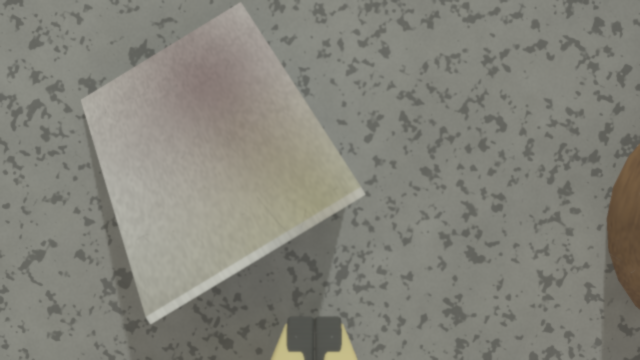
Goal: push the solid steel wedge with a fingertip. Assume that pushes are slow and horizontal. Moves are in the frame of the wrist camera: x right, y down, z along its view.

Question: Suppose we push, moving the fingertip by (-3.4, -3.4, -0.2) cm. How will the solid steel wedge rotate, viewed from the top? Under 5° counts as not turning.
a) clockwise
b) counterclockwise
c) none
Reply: a

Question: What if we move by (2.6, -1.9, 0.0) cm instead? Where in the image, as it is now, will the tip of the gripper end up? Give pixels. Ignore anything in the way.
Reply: (411, 251)

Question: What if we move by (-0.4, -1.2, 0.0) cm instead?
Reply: (299, 281)
